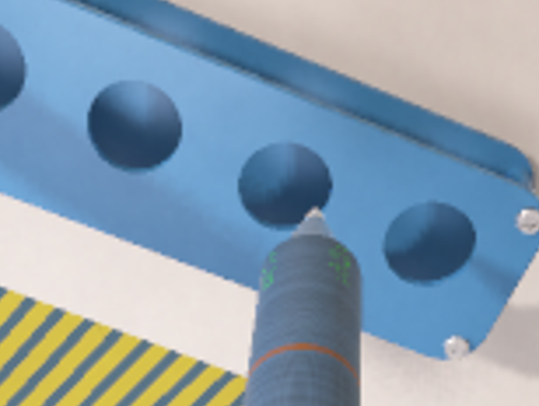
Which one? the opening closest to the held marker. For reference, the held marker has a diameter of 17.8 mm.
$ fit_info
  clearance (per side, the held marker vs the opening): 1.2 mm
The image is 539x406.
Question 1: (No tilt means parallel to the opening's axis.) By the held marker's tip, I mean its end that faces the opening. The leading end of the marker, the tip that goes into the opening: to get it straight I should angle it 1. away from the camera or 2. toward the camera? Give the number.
1

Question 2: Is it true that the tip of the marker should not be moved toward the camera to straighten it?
Yes

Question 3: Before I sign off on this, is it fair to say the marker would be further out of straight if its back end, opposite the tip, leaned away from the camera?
Yes

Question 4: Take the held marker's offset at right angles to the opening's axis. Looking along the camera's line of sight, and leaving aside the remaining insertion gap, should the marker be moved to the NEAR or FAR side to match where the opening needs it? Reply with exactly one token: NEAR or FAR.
FAR

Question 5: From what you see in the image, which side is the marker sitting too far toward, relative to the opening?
The right

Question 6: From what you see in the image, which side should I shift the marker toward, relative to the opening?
The left

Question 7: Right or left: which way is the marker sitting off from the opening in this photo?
right
